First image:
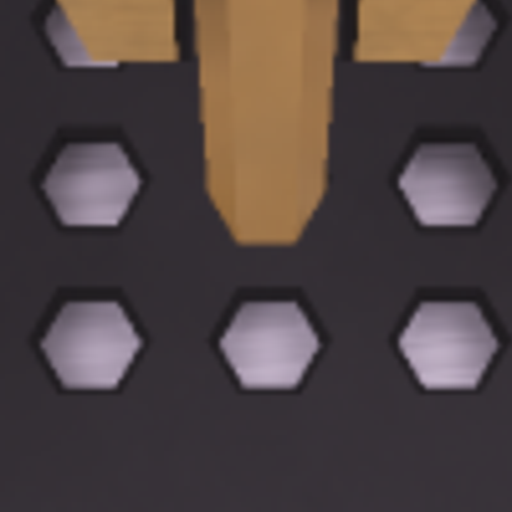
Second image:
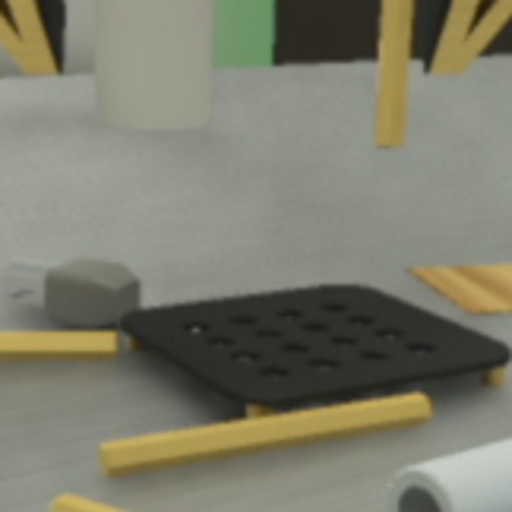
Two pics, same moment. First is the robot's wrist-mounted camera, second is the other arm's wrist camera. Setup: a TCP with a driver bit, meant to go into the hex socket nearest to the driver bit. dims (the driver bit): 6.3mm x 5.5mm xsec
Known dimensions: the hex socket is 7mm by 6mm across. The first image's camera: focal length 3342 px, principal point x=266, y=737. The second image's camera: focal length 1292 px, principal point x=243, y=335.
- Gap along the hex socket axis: 43.9 mm
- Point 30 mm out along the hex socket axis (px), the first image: x=266, y=245
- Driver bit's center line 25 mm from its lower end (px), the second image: x=396, y=17
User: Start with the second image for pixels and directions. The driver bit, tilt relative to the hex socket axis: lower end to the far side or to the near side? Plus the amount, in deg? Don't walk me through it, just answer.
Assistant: 0°
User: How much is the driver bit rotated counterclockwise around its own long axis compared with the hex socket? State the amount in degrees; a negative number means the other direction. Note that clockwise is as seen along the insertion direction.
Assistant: 0
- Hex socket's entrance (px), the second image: x=373, y=354
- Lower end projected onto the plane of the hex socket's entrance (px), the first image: x=270, y=343
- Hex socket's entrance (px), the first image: x=269, y=340
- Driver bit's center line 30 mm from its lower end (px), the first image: x=266, y=42
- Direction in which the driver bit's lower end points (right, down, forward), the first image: [0.00, 0.07, 1.00]
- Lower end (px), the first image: x=266, y=194
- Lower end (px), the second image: x=387, y=145
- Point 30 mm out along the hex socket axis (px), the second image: x=382, y=213
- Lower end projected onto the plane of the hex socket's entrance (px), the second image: x=374, y=354
